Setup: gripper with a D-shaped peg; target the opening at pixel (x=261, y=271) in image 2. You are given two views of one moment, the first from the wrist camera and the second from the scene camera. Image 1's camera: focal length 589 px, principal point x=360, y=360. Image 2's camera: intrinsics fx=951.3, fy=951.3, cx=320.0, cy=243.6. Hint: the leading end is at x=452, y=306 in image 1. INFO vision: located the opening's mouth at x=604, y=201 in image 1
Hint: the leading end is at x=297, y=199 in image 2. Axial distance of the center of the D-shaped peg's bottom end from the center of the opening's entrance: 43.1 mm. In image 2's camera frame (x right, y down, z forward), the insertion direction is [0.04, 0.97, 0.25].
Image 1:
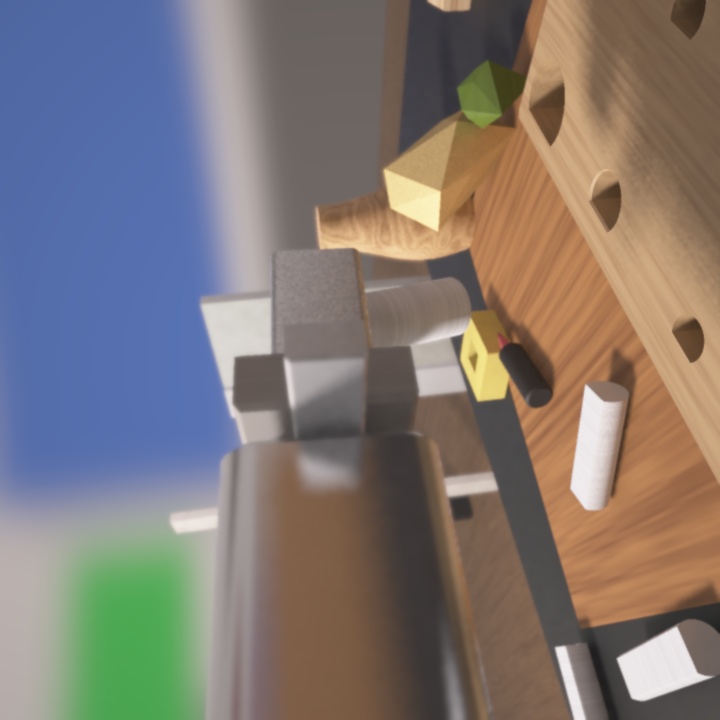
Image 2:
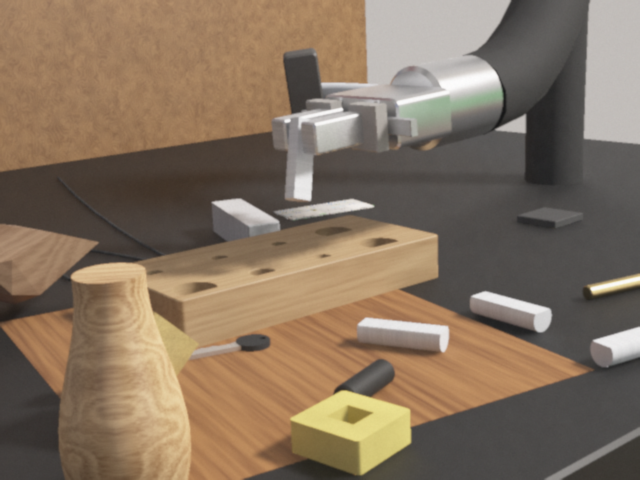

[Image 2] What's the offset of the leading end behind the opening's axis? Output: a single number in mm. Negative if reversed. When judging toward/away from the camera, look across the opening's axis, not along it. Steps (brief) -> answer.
Image 2: leading end at x=297, y=199, opening at x=261, y=271
Image 1: leading end at x=452, y=306, opening at x=604, y=201
Let g be the gap along the axis, d the offset away from image 2's camera, and s the offset to the right in image 2
s ≈ 23.5 mm
In image 2 it looks 40.6 mm out along the axis: 0.96 g + 0.27 d - 0.01 s = 40.6
In image 1 it looks 36.0 mm out along the axis: 0.87 g - 0.47 d - 0.12 s = 36.0
Solving: g = 43.3 mm, d = -2.5 mm
So: -2.5
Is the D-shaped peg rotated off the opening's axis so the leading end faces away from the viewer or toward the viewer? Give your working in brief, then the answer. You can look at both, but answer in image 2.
If it were straight, the D-shaped peg would be seen about 78° from end-on
It's seen about 98° from end-on
Its back end leans 98 - 78 = 20° away from the viewer, so its leading end points toward the viewer
So: Toward
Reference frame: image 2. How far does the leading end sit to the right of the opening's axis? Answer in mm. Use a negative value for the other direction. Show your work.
Leading end at x=297, y=199, opening at x=261, y=271
Gap along the axis ≈ 43.1 mm
Pushed straight in, it lands at x=301, y=270
Its miss has a component of 39.5 px to the right
Scale that way ≈ 1.68 px/mm
Offset = 39.5 / 1.68 = 23.5 mm
So: 23.5
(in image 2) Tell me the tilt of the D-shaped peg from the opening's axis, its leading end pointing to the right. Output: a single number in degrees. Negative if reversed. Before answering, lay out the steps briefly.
Leading end at x=297, y=199
30 mm back along its center line: x=300, y=148
If it were straight, that would be at x=295, y=148
The difference has a component of 6.1 px to the right
At about 1.72 px/mm, that's 6.1 / 1.72 = 3.5 mm
Its back end leans asin(3.5 / 30) = 7° that way, so its leading end points to the left
So: -7
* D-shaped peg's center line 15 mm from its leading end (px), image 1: x=403, y=316
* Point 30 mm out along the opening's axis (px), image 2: x=258, y=222
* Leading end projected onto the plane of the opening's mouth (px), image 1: x=609, y=291
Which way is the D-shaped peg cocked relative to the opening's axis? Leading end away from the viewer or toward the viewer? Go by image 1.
Away
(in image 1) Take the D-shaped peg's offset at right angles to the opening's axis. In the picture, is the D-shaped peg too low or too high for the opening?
It's too low in the picture.
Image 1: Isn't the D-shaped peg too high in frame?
No
